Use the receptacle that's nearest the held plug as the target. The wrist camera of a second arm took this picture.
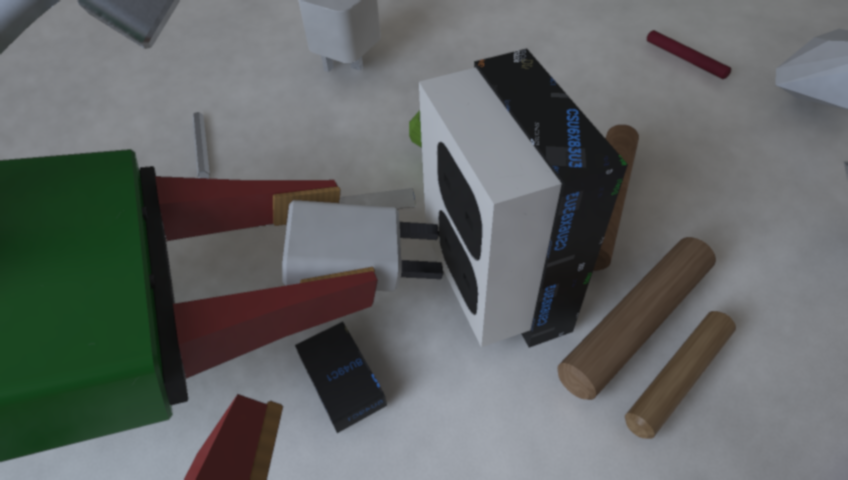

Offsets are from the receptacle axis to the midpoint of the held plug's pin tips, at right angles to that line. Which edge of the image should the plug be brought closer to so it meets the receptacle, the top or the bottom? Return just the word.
bottom

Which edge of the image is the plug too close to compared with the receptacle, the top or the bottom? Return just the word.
top

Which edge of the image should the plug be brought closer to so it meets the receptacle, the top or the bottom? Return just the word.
bottom

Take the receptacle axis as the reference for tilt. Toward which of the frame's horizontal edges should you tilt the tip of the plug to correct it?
Toward the top edge

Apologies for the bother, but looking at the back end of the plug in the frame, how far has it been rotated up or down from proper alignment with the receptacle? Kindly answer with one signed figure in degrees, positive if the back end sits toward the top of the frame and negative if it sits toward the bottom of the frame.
+20°

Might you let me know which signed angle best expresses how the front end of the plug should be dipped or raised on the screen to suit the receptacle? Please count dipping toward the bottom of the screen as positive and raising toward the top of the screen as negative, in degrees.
-20°
